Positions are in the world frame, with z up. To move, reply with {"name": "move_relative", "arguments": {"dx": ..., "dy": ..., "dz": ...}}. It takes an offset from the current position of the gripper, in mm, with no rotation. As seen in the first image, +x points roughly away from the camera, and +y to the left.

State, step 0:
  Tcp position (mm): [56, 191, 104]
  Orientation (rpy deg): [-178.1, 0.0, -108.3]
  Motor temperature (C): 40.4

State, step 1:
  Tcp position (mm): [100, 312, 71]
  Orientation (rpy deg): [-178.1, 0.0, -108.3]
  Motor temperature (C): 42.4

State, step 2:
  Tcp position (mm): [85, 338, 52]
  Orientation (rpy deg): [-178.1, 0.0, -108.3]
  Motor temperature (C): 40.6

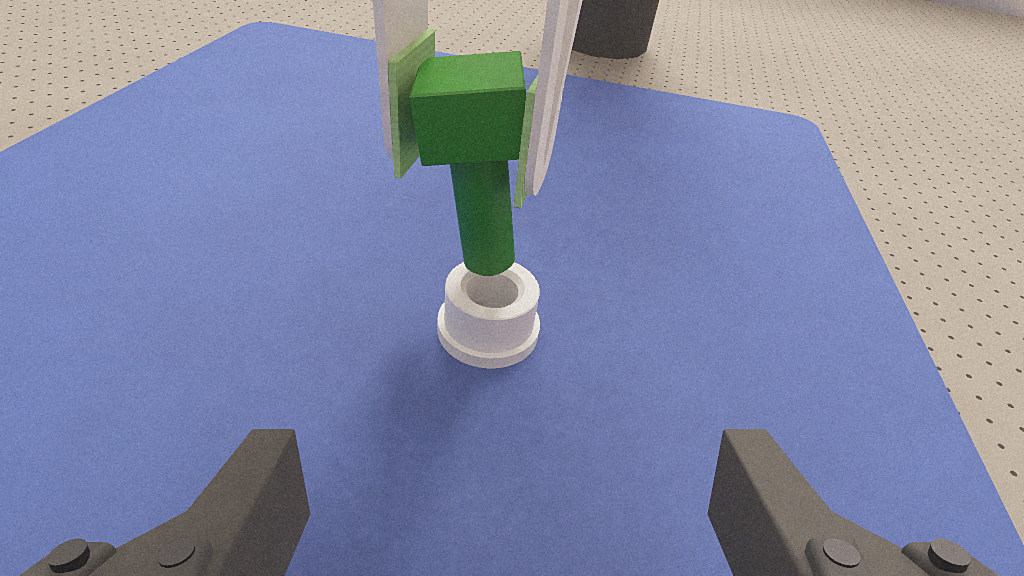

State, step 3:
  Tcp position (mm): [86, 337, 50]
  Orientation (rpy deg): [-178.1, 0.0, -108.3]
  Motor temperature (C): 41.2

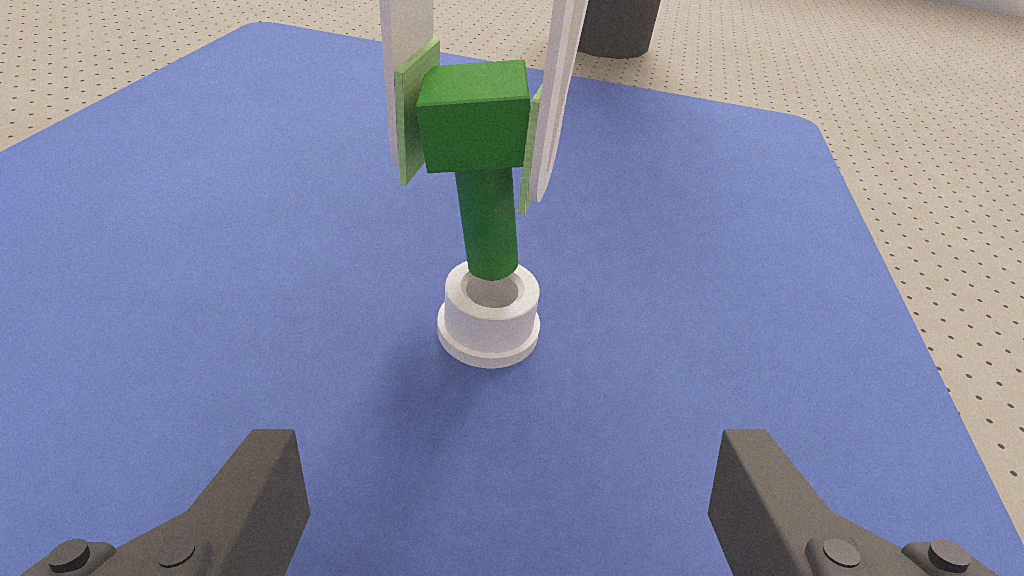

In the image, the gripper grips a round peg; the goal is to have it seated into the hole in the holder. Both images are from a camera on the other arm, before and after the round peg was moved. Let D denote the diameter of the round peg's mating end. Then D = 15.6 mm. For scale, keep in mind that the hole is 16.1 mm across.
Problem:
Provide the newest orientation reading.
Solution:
[-178.1, 0.0, -108.3]
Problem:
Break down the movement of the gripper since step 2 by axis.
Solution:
[1, -1, -2]
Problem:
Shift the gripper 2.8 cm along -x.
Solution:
{"name": "move_relative", "arguments": {"dx": -28, "dy": 0, "dz": 0}}
